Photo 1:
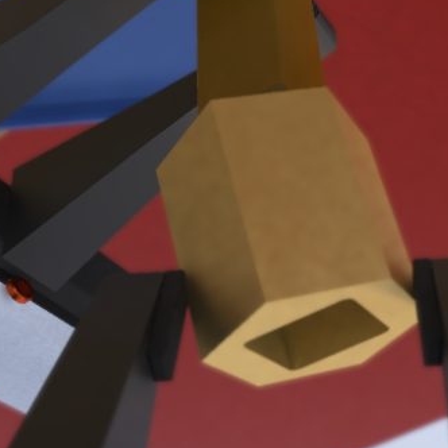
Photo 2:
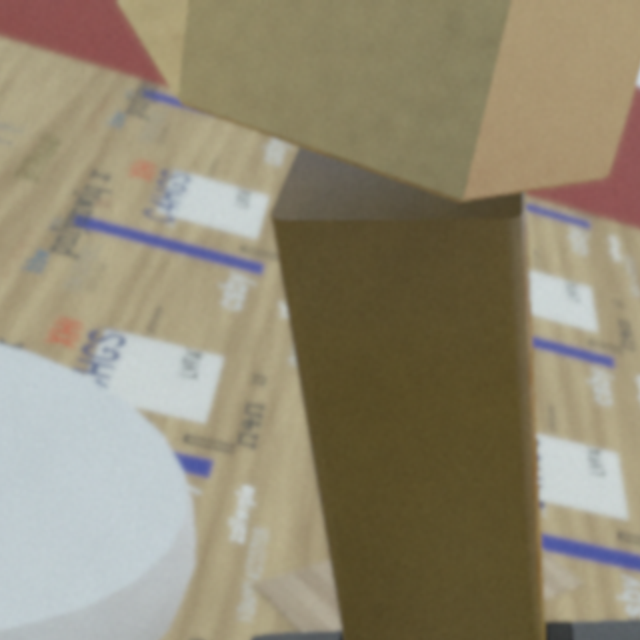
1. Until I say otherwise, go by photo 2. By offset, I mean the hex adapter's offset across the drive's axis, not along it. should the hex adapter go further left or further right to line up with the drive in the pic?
further right
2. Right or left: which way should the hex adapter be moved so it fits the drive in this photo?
right
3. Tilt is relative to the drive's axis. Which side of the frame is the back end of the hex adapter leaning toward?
Right
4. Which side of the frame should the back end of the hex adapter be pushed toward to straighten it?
Left
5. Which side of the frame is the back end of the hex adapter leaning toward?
Right
